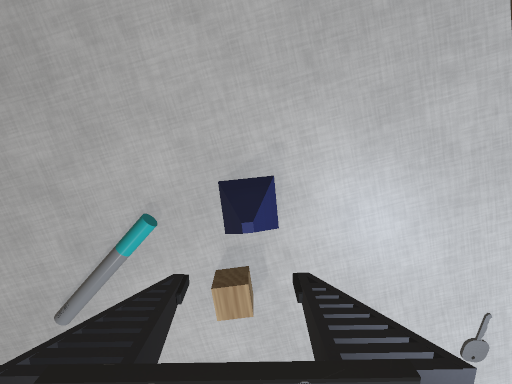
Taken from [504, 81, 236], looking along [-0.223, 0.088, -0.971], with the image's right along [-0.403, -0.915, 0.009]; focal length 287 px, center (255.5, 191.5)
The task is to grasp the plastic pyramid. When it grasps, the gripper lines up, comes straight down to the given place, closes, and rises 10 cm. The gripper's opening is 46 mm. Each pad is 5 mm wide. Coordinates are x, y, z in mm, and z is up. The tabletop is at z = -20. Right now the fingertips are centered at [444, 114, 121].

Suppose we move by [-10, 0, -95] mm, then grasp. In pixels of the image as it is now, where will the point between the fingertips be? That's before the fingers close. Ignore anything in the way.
[251, 223]

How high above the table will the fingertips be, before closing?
46 mm

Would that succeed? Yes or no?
Yes
